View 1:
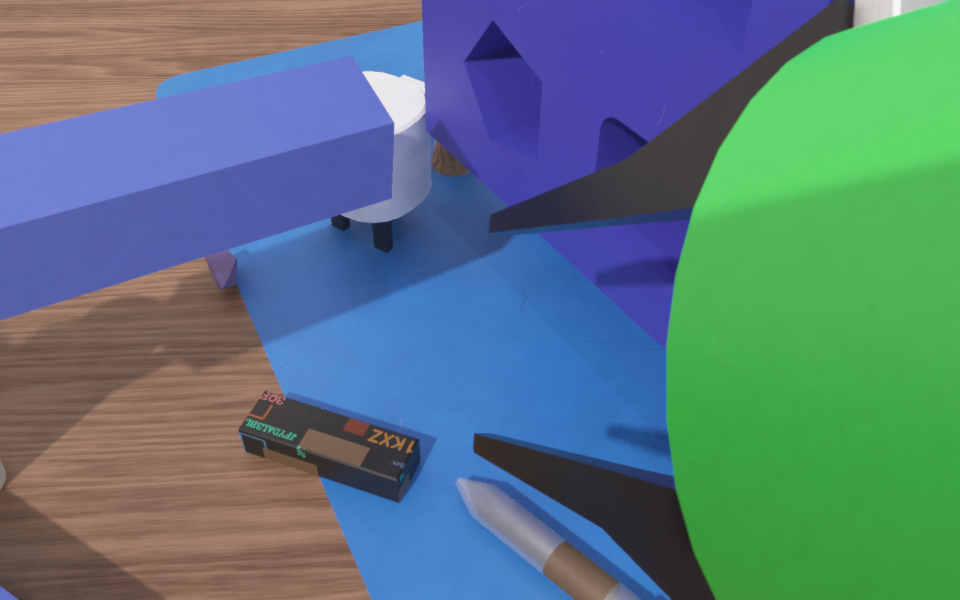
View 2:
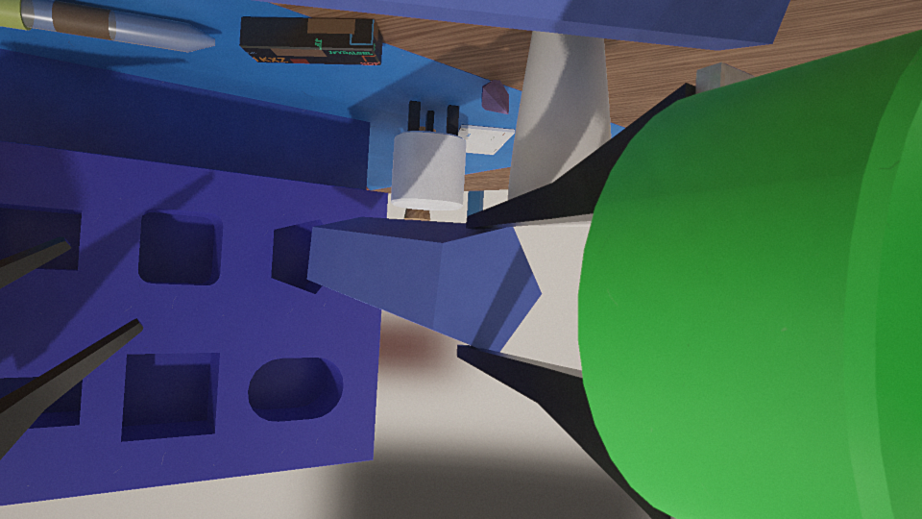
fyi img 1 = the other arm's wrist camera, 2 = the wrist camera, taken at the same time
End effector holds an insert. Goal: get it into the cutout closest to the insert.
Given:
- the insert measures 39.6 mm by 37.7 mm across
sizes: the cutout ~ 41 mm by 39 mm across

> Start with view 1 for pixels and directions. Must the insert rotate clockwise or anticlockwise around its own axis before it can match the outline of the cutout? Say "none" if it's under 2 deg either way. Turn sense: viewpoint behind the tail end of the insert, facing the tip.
none
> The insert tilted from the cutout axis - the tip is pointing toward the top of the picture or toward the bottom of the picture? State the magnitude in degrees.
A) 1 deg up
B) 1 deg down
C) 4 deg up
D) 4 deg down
D
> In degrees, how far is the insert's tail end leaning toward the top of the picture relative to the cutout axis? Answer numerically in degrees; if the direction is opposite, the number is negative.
4
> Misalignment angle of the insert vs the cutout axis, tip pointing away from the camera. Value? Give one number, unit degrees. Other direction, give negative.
3
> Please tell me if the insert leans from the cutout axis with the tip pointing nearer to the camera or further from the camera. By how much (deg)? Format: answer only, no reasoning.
3 deg further
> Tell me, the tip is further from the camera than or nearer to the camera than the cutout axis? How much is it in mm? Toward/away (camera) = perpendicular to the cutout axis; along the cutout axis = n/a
4.8 mm further
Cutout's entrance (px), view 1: (504, 93)
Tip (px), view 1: (362, 130)
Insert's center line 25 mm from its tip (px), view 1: (279, 152)
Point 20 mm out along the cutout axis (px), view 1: (446, 114)
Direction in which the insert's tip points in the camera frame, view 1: [0.83, -0.32, 0.46]
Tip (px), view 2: (344, 256)
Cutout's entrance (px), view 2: (305, 255)
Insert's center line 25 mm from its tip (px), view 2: (363, 260)
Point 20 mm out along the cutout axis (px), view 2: (316, 255)
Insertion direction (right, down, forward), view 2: [-0.52, -0.01, 0.86]
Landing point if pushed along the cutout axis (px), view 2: (316, 256)
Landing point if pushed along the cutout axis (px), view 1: (492, 84)
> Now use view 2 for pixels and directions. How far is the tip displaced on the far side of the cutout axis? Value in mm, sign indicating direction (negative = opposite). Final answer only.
6.0
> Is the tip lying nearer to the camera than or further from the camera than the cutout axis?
Further
